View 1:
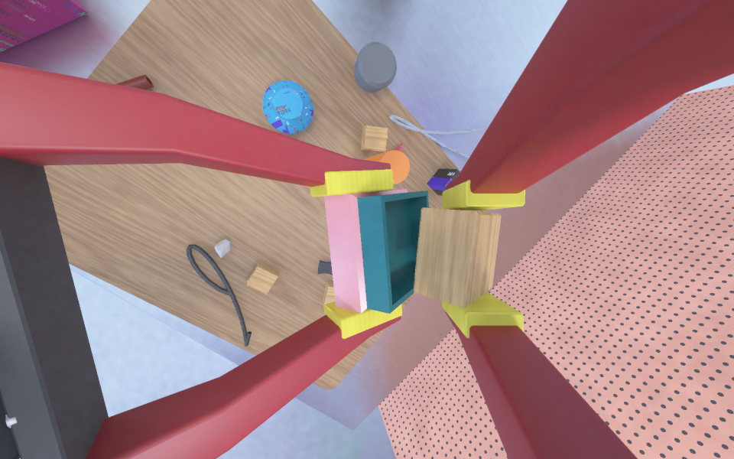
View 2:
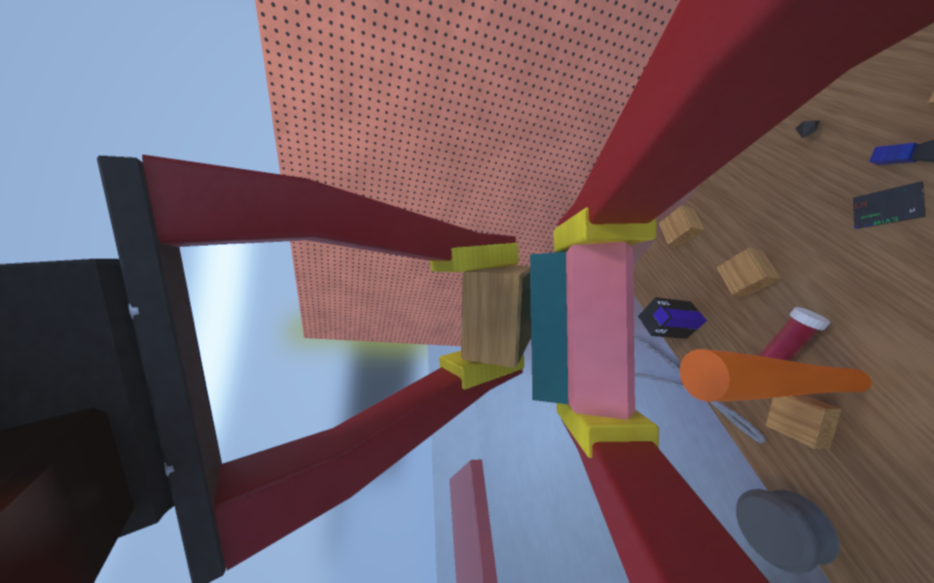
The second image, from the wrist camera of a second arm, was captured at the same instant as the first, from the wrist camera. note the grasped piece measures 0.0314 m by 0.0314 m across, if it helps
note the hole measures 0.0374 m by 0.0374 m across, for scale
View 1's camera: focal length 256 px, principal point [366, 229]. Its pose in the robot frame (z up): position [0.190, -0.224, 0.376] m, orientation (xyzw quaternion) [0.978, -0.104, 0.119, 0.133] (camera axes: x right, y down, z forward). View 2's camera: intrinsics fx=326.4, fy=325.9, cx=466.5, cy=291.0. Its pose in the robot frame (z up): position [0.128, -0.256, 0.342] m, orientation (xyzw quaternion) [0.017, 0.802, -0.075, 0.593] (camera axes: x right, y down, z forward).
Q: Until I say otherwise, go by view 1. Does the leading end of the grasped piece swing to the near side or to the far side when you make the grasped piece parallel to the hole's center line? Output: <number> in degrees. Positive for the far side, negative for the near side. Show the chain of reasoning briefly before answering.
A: If it were straight, the grasped piece would be seen about 70° from end-on
It's seen about 66° from end-on
Its back end leans 70 - 66 = 4° to the near side, so its leading end points to the far side
Answer: -4
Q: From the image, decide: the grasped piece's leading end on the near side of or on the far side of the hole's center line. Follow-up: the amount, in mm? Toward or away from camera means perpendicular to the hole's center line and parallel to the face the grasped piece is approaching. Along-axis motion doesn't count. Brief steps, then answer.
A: View 1: leading end at [434, 247], hole at [411, 244]
View 2: leading end at [527, 312], hole at [544, 320]
Let g be the gap along the axis, d the offset away from view 1's camera, and s the offset downward in view 1
s ≈ 0.7 mm
In view 1 it looks 9.4 mm out along the axis: 0.91 g + 0.43 d = 9.4
In view 2 it looks 6.3 mm out along the axis: 0.98 g - 0.17 d + 0.06 s = 6.3
Solving: g = 7.4 mm, d = 6.1 mm
Answer: far side, 6.1 mm
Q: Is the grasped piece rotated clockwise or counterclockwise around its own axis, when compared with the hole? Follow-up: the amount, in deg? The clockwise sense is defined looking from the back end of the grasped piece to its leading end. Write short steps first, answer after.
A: Across its leading end, its midline runs from [430, 281] to [438, 211]
Matched to the hole, that would run from [433, 280] to [435, 211]
So it's rolled about 8° clockwise
Answer: clockwise, 8°
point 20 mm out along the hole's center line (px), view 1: [461, 246]
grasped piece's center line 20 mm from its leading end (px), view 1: [485, 255]
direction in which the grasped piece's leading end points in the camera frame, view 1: [-0.77, -0.12, 0.63]
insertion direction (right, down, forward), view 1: [-0.82, -0.01, 0.58]
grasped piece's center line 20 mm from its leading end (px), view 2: [475, 307]
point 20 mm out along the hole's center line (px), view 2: [490, 318]
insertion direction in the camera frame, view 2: [0.91, -0.01, -0.40]
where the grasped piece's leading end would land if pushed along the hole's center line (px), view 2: [547, 312]
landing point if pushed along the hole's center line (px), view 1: [417, 246]
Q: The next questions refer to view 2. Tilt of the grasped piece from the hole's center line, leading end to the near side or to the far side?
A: far side
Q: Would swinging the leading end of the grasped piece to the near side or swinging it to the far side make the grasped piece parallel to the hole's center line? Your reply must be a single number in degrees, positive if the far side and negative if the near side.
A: -5
